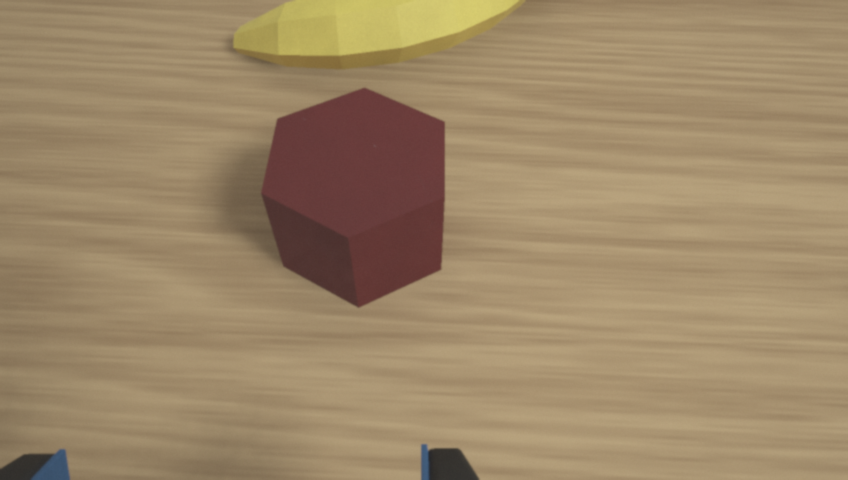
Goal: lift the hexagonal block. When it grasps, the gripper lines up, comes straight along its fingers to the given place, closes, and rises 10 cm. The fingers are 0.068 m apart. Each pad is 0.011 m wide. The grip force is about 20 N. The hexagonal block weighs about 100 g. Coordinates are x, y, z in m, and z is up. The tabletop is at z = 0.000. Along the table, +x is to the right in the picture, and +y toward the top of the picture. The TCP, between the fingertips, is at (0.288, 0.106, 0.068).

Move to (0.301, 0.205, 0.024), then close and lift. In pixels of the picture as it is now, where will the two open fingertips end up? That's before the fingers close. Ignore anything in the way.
(259, 212) and (460, 210)

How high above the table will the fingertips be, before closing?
0.024 m

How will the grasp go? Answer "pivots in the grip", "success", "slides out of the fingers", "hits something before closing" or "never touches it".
success

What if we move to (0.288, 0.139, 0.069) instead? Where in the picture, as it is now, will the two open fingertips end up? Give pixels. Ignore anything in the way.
(115, 321) and (421, 318)
